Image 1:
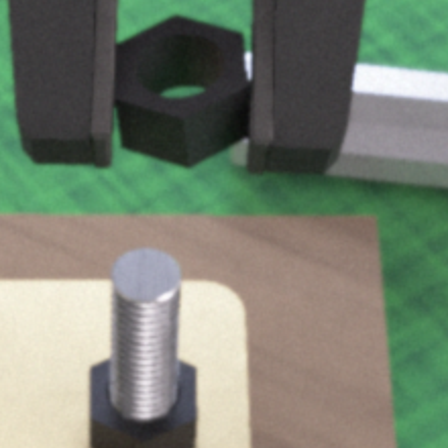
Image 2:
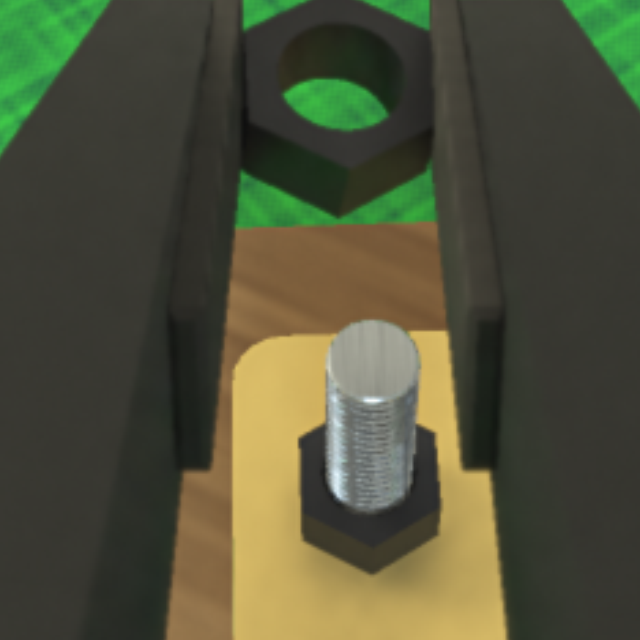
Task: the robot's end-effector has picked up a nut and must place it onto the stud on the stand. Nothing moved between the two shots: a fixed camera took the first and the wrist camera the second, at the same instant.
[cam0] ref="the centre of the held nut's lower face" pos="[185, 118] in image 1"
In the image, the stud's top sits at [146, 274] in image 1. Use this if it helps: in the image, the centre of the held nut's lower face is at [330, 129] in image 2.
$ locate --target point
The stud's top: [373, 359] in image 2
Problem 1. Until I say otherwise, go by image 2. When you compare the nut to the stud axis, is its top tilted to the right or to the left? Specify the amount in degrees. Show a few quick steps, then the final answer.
Bottom at [330, 129]
10 mm back along its center line: [347, 47]
If it were straight, that would be at [330, 40]
The difference has a component of 16.9 px to the right
At about 15.22 px/mm, that's 16.9 / 15.22 = 1.1 mm
Its top leans asin(1.1 / 10) = 6° that way, so its bottom points to the left
Answer: 6° right
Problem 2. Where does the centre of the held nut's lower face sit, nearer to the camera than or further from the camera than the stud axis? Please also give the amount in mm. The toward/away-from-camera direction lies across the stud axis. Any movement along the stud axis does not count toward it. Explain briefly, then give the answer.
Image 2: bottom at [330, 129], stud at [373, 359]
Image 1: bottom at [185, 118], stud at [146, 274]
Let g be the gap along the axis, d the offset away from image 2's camera, and s the offset to the right in image 2
s ≈ -3.5 mm
In image 2 it looks 15.9 mm out along the axis: 0.48 g + 0.88 d + 0.02 s = 15.9
In image 1 it looks 15.2 mm out along the axis: 0.64 g - 0.77 d + 0.02 s = 15.2
Solving: g = 27.6 mm, d = 3.1 mm
Answer: 3.1 mm further
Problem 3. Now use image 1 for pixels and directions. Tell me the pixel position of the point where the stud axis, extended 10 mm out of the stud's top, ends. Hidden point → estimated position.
[148, 213]
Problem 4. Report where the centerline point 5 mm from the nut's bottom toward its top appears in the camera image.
[181, 79]
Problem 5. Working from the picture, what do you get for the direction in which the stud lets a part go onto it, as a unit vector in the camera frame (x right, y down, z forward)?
[-0.02, 0.54, 0.84]
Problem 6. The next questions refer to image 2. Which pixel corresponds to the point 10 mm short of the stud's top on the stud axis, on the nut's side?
[375, 296]
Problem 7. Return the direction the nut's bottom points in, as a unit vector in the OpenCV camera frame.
[-0.11, 0.55, 0.83]
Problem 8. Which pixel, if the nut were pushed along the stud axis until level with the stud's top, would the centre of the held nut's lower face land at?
[331, 325]
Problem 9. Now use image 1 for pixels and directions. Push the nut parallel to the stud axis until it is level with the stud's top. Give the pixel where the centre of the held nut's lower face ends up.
[176, 297]
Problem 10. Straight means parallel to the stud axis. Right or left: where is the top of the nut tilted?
left
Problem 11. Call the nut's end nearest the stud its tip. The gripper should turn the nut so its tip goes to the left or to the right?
So the tip goes to the left.
